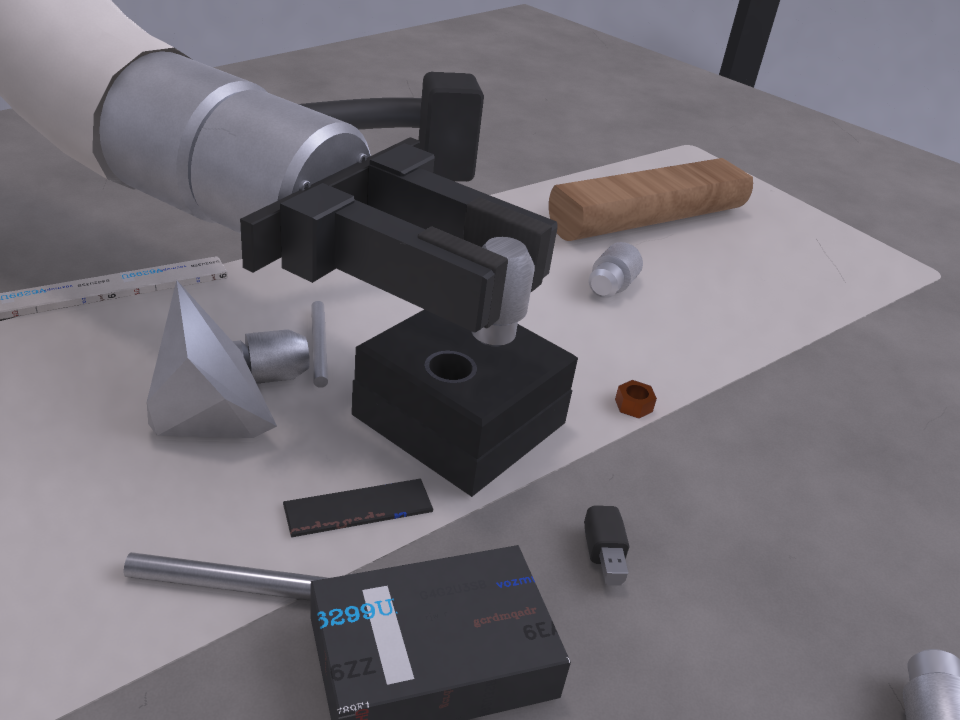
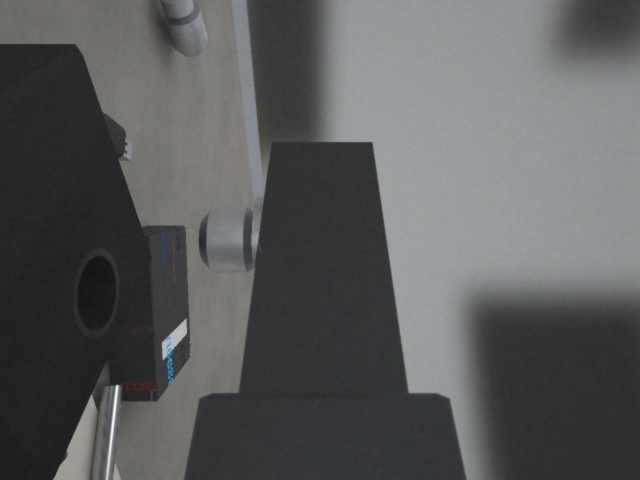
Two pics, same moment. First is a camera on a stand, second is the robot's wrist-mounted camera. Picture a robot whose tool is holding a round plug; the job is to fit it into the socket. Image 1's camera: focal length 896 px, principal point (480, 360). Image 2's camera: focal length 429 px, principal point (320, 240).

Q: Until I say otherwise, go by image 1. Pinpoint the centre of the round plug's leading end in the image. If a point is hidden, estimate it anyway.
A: (492, 337)

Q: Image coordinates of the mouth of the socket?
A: (450, 366)

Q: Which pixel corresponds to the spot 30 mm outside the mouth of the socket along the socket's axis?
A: (458, 304)

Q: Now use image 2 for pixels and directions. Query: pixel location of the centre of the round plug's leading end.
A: (205, 240)

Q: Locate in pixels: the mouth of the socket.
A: (98, 292)

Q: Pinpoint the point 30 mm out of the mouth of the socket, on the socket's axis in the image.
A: (225, 292)

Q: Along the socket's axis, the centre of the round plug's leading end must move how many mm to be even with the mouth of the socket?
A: 22.3 mm

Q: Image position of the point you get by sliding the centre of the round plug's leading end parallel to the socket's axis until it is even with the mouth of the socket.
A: (120, 240)

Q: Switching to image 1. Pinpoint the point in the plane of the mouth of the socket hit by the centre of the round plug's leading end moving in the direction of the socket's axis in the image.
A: (486, 382)

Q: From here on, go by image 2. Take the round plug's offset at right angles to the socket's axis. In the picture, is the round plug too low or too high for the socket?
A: It's too high in the picture.

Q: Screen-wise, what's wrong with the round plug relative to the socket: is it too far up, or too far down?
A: It's too far up on the screen.

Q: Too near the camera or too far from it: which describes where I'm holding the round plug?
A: Too far from it.

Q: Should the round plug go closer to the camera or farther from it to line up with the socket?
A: Closer
